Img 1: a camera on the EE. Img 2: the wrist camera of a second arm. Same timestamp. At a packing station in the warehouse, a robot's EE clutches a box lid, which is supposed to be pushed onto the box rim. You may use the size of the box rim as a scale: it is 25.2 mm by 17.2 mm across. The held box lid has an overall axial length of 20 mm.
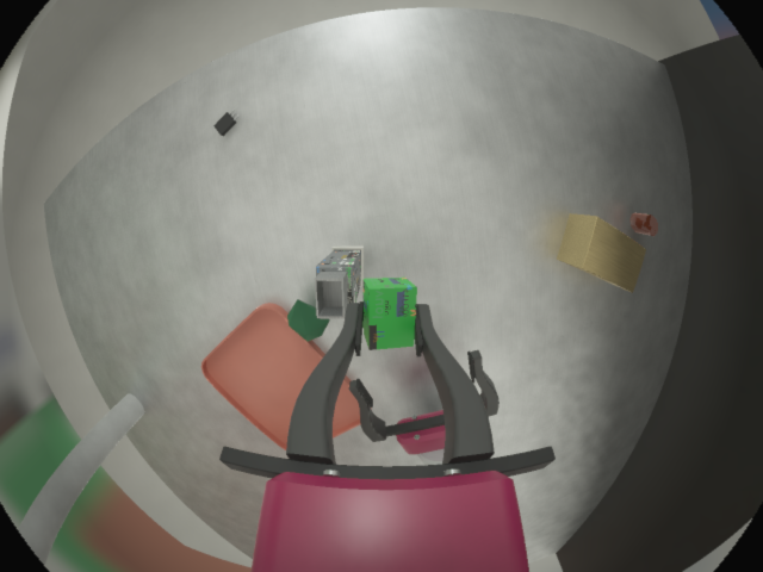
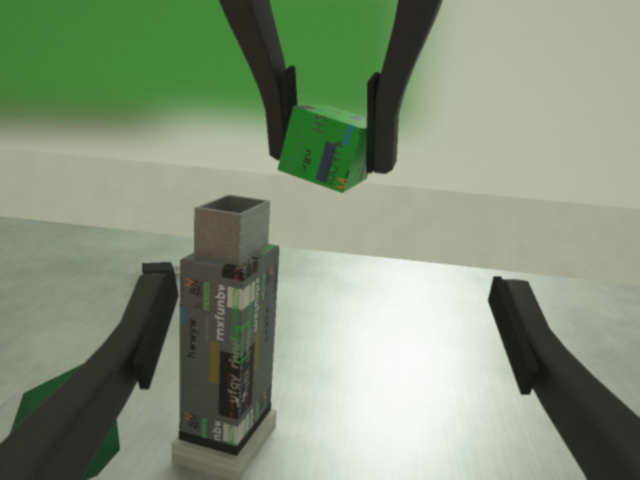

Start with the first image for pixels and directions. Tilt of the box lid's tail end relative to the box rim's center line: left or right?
right
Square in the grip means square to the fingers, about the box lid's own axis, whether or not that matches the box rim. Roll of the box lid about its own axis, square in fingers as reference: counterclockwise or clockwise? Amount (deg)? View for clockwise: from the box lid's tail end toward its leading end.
0°
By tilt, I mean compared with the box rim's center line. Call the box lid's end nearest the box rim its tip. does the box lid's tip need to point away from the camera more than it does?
no
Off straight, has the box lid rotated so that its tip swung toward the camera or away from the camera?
Away from the camera
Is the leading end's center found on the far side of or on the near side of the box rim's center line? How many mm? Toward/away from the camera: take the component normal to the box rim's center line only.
10 mm to the near side
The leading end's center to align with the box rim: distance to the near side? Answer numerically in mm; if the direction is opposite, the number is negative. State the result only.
-10
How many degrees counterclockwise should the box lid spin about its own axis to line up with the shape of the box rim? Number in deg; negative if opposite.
0
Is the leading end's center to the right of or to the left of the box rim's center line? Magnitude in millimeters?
30 mm right
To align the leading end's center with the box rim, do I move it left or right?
left
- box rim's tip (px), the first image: (329, 299)
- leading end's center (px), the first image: (383, 305)
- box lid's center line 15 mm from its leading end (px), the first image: (390, 315)
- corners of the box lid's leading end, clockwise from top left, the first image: (362, 278), (405, 277), (402, 329), (363, 332)
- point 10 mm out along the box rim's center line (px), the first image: (326, 304)
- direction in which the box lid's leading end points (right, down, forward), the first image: [-0.20, -0.26, 0.95]
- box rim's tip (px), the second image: (234, 203)
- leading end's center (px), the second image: (324, 175)
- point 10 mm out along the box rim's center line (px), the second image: (235, 175)
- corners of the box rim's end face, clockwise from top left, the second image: (194, 207), (228, 194), (270, 200), (240, 214)
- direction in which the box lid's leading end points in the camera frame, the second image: [-0.26, 0.91, 0.32]
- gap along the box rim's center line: 14 mm
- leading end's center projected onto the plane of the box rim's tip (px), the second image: (321, 216)
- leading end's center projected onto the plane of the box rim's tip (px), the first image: (383, 297)
